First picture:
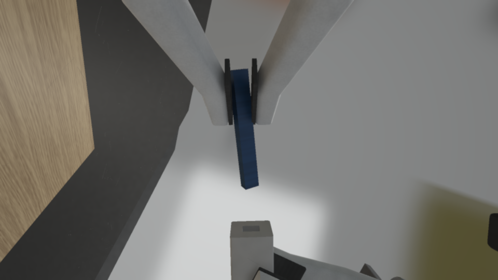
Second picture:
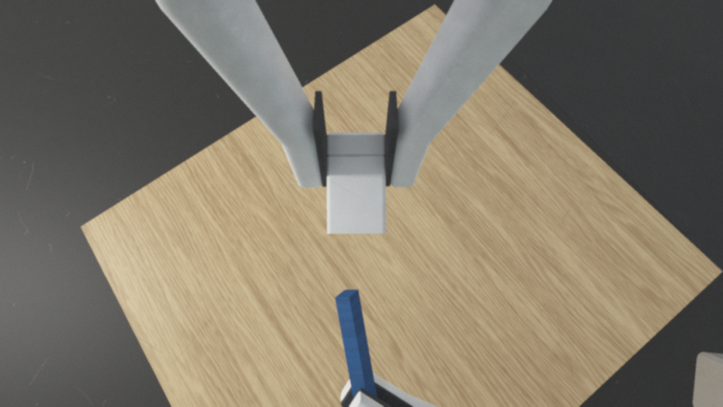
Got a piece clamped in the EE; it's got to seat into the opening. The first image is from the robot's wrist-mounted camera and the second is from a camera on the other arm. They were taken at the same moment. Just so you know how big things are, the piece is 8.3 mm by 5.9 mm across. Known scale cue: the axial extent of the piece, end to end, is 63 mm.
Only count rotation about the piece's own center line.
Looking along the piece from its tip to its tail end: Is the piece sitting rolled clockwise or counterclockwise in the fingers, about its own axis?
Clockwise
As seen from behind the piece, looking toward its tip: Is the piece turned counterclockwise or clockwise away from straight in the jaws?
Counterclockwise
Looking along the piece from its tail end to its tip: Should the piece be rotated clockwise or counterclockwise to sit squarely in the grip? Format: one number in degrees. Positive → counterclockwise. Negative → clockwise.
-25
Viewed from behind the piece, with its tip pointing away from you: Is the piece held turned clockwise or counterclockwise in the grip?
Counterclockwise
